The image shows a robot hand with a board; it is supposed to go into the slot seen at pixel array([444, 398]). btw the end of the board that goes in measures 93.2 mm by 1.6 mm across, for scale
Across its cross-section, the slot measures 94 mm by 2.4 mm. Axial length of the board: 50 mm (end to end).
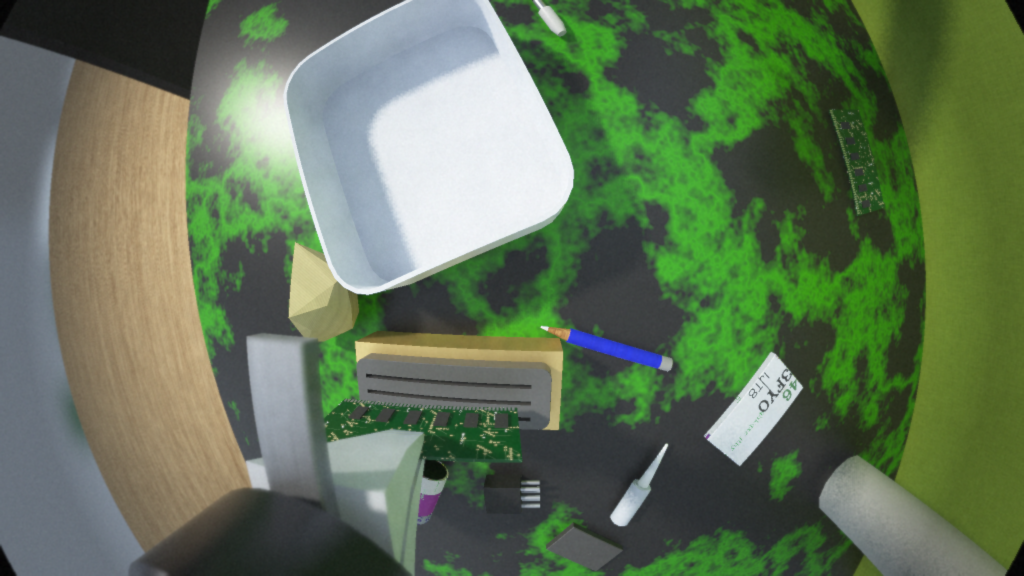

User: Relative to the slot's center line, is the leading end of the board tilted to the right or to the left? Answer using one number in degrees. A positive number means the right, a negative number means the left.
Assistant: -5

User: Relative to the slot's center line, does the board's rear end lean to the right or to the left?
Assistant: right

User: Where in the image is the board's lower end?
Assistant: (427, 406)

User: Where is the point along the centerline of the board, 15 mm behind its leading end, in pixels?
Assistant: (421, 418)

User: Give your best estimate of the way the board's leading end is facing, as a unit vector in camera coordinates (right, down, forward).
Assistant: [-0.02, -0.09, 1.00]

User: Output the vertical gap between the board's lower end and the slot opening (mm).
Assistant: 12.2 mm

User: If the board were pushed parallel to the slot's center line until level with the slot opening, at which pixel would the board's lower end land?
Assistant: (433, 397)
